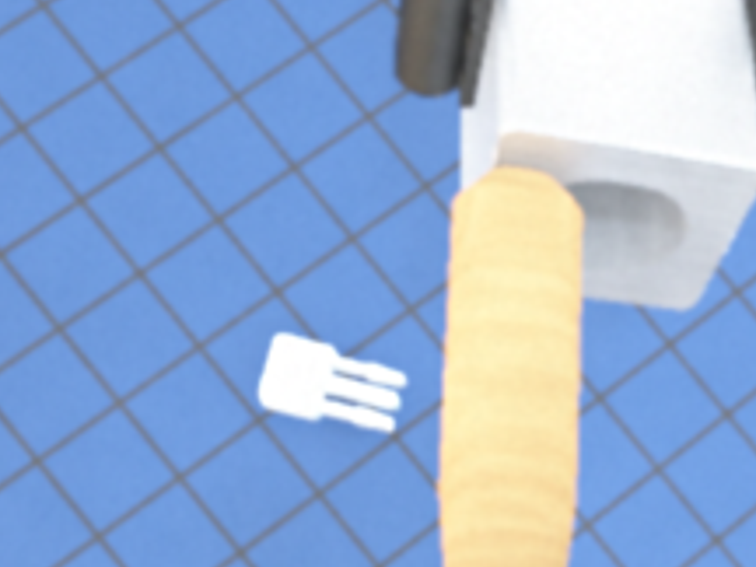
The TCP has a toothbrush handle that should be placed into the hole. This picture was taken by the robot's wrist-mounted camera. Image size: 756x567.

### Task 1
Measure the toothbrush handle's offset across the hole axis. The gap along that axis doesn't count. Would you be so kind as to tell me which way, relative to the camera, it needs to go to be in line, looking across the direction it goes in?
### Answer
Away from the camera
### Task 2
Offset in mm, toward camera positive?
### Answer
10.4 mm
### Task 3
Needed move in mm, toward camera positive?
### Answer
-10.4 mm
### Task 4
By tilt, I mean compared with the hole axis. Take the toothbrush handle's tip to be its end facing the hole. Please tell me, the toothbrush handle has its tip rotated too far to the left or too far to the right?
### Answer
Too far to the right.
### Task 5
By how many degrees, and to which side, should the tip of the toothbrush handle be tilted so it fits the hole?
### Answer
4° to the left
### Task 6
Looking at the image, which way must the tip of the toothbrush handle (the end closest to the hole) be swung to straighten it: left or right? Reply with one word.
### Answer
left
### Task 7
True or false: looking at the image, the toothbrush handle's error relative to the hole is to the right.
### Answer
False
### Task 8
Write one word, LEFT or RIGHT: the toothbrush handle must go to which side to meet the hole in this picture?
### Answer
RIGHT
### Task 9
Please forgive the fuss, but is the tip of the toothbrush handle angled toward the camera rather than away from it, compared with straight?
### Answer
Yes
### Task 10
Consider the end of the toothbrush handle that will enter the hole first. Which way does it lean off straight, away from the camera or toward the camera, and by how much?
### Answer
Toward the camera, 9°
